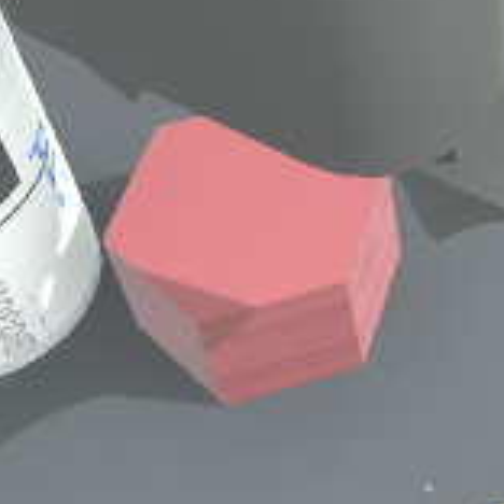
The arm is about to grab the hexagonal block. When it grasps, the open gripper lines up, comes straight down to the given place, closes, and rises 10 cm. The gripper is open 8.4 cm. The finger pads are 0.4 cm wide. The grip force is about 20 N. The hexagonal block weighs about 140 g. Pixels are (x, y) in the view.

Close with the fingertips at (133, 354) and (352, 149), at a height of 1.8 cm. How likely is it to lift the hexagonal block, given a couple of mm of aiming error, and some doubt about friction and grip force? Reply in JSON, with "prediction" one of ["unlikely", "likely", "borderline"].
{"prediction": "likely"}
